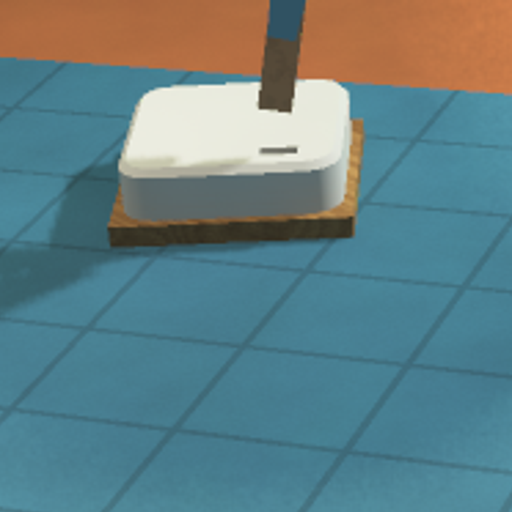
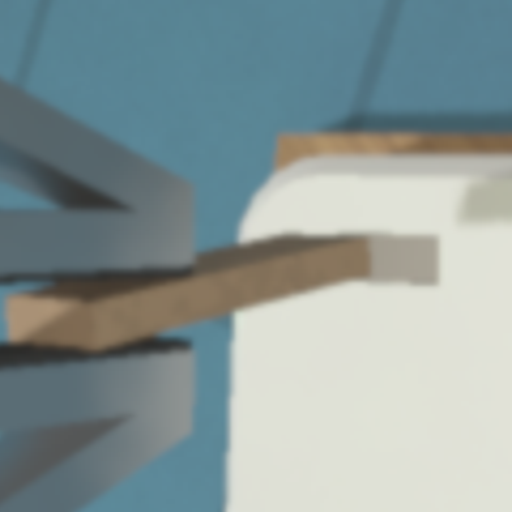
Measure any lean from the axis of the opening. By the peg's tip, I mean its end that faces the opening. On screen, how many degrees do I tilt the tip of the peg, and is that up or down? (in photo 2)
10.1°, down

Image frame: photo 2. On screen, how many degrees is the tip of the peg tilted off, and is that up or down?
10.1°, up

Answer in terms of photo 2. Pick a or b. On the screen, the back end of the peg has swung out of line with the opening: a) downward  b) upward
a

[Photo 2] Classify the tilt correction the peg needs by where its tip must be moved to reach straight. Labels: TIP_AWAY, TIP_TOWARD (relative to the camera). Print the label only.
TIP_AWAY
